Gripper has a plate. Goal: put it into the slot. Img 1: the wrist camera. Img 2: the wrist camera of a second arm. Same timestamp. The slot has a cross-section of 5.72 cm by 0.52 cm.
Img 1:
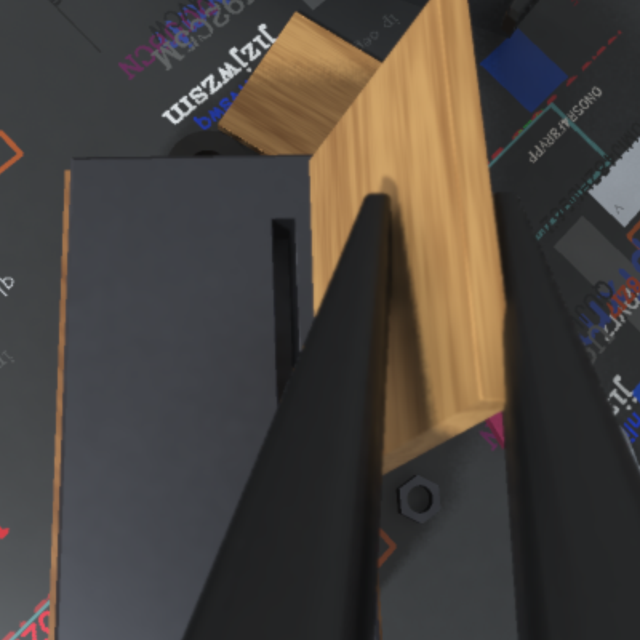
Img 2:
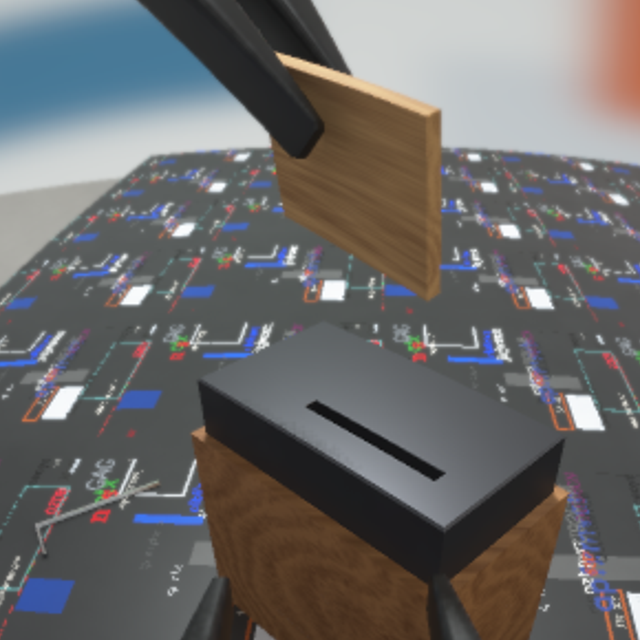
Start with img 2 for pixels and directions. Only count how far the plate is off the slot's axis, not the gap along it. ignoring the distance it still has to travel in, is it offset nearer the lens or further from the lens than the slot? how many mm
further from the lens, 1.3 mm

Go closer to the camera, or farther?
Closer.

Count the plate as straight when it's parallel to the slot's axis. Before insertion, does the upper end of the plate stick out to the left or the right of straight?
left

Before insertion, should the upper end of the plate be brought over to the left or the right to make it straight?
right

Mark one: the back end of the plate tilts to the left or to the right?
left

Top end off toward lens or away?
toward

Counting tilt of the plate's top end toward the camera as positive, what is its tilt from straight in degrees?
17.5°

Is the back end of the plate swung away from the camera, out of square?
No

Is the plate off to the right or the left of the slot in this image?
The left

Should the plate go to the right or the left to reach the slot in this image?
The right

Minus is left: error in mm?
-4.0 mm

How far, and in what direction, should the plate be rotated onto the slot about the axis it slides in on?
3.1 degrees counterclockwise

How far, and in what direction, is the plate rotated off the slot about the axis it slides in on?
3.1 degrees clockwise
